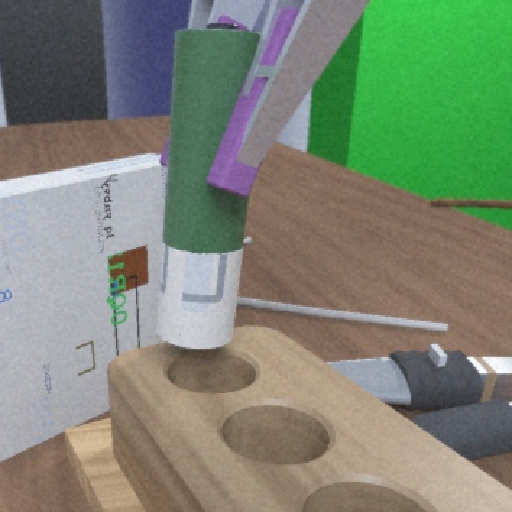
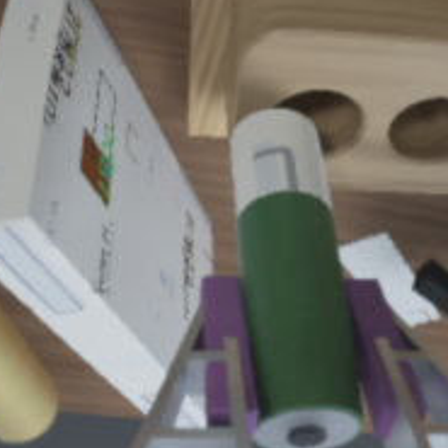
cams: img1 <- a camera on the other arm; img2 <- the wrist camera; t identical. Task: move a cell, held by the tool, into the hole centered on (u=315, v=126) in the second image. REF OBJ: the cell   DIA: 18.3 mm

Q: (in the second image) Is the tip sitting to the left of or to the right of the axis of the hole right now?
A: left
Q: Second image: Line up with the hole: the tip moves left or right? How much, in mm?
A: right, 9.2 mm
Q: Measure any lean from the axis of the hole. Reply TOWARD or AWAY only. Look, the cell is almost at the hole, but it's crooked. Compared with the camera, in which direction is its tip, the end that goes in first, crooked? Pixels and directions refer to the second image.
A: AWAY
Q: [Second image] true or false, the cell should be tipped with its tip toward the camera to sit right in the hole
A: true
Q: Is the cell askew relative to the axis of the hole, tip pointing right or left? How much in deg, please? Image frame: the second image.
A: left, 1 degree
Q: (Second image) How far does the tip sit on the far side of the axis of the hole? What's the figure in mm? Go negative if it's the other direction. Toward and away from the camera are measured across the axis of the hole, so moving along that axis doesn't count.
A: -2.4
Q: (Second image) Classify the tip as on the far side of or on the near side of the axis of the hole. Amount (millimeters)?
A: near side, 2.4 mm
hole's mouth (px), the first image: (211, 368)
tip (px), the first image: (194, 334)
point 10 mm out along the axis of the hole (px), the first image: (211, 329)
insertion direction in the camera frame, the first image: [0.05, 0.89, 0.45]
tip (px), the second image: (274, 140)
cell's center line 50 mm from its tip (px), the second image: (299, 349)
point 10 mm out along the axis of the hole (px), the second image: (321, 162)
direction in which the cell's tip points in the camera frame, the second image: [0.02, -0.83, 0.56]
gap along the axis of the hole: 4.7 mm
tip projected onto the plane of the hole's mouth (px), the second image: (272, 124)
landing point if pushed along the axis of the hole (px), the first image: (194, 351)
